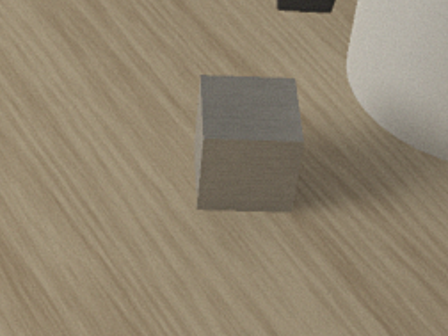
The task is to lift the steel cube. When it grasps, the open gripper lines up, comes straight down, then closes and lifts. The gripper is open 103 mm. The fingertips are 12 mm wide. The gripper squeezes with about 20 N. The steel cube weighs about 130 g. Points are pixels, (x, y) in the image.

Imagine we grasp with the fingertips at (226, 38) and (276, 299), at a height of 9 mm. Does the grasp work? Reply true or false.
true
